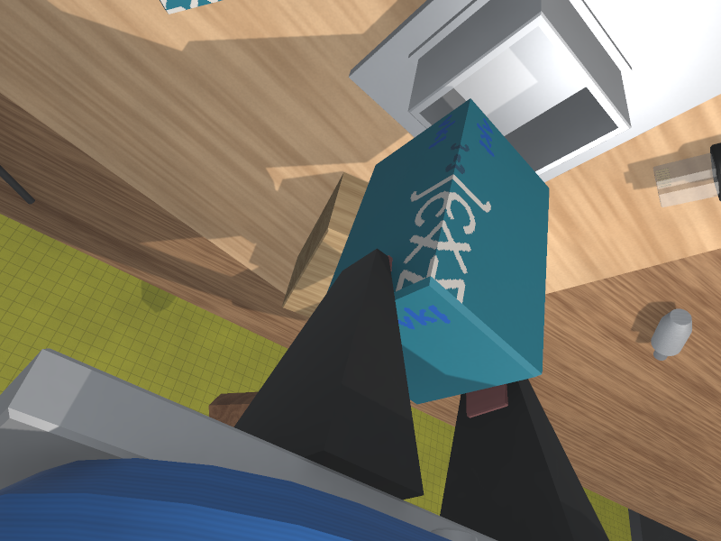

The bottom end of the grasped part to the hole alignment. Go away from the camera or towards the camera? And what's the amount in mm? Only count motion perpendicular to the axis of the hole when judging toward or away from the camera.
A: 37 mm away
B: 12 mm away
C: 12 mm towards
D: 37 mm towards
C

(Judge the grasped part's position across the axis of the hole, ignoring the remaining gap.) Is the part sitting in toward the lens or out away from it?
out

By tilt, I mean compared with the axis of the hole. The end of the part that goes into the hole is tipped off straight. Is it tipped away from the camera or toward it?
away

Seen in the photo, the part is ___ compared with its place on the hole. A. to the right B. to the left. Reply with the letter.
B

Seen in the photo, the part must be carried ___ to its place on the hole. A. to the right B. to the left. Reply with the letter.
A

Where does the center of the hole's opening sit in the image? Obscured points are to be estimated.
[516, 120]

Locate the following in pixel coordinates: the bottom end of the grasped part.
[460, 174]

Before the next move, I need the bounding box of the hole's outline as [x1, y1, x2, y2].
[419, 25, 618, 190]

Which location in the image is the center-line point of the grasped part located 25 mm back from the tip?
[445, 243]

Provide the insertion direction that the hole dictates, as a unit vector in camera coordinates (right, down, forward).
[0.18, -0.80, 0.58]

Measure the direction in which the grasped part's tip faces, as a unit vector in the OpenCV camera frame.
[0.25, -0.74, 0.63]

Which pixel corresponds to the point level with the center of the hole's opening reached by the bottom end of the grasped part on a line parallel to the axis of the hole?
[461, 158]

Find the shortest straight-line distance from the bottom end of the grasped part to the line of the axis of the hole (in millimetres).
17
